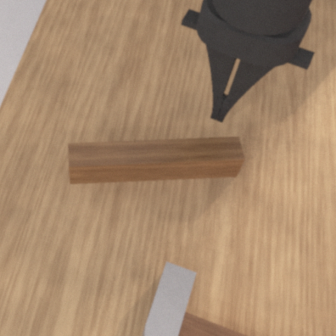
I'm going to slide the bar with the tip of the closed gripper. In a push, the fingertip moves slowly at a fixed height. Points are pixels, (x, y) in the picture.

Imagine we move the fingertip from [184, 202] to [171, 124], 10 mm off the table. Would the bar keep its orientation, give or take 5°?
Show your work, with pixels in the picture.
In the picture, it goes mostly up.
The center of mass is at [153, 160].
The push's line passes right of the center of mass.
Pushing up, right of the center of mass, turns it counterclockwise.
Answer: No.
